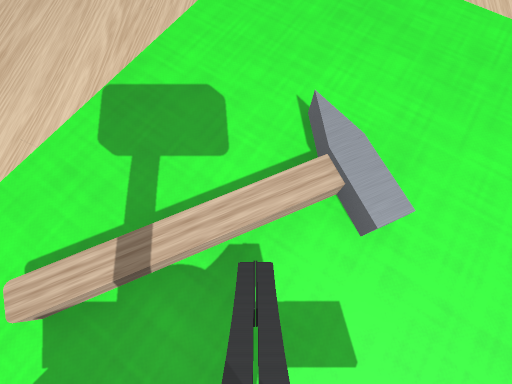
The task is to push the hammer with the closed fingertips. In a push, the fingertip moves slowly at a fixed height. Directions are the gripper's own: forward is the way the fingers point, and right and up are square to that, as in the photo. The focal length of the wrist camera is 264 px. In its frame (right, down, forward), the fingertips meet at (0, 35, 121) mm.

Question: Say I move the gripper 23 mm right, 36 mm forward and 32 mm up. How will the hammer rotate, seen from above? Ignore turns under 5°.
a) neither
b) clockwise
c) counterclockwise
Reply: b

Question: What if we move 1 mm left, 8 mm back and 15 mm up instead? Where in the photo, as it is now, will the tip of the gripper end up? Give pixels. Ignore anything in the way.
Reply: (253, 256)
